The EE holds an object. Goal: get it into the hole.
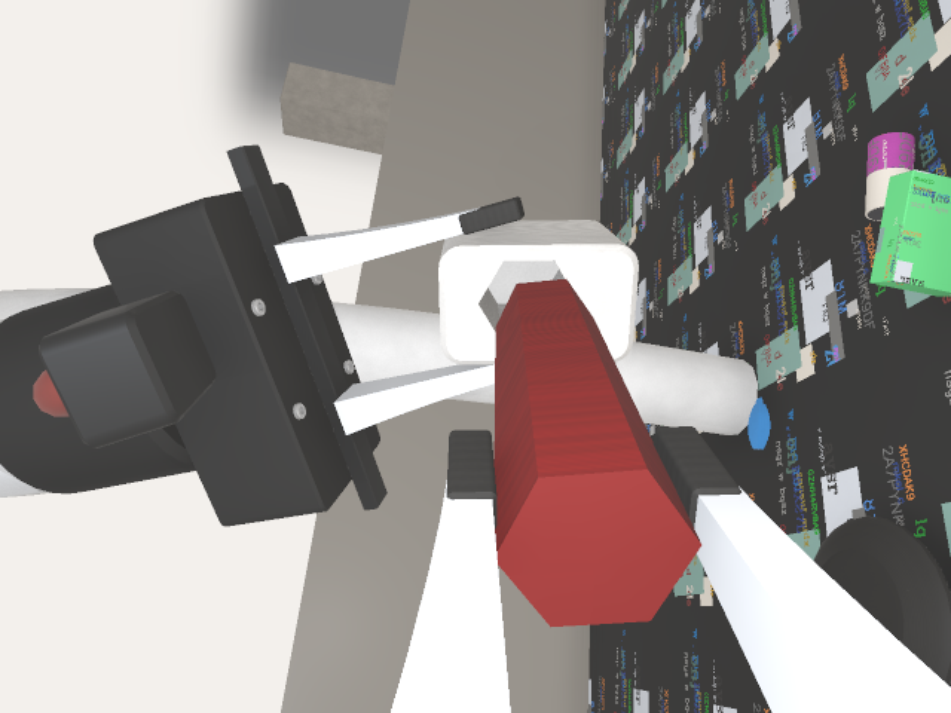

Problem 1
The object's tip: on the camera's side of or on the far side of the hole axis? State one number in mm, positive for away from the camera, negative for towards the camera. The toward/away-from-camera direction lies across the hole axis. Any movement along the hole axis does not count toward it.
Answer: -0.9
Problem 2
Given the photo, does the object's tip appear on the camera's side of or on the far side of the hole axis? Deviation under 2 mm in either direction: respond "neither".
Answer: neither
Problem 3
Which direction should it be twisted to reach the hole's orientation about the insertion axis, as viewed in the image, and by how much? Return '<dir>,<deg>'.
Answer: clockwise,5
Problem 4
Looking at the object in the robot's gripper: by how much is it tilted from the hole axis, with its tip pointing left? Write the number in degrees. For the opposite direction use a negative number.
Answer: -2
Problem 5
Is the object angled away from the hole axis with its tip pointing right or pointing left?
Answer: Right
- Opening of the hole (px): [528, 303]
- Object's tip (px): [544, 322]
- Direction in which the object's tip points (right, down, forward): [0.03, -0.35, 0.94]
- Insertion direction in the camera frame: [0.00, -0.35, 0.94]
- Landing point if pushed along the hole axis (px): [535, 297]
